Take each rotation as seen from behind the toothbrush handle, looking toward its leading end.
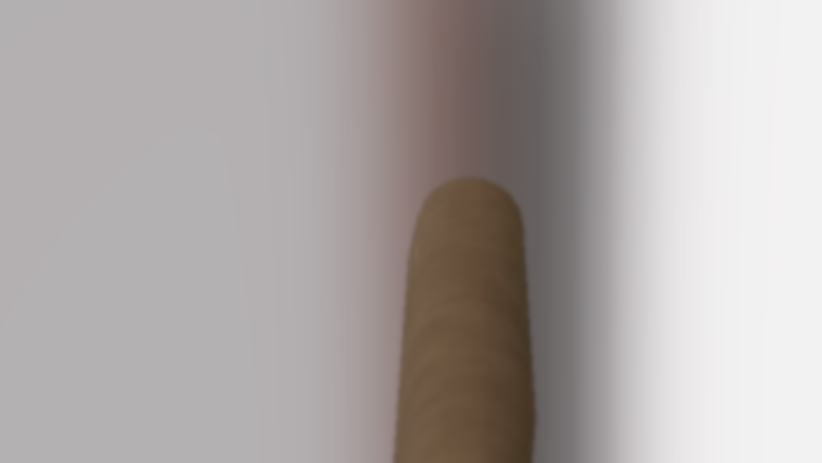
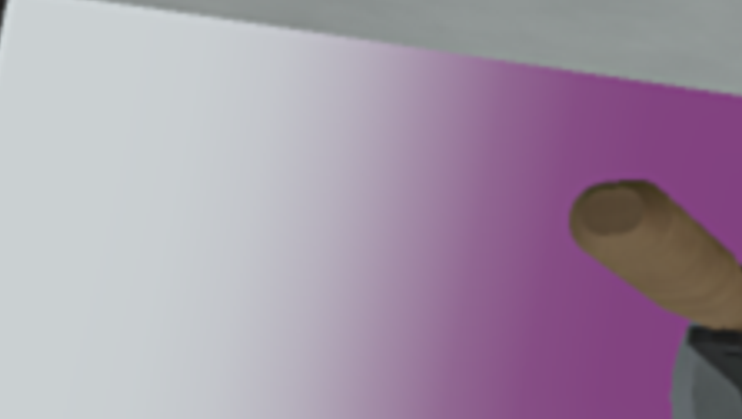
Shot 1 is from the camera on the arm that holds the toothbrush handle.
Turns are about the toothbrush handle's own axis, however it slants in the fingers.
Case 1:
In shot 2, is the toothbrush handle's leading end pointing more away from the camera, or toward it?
Toward

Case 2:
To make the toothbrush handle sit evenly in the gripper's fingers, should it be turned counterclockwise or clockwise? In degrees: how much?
13 deg counterclockwise
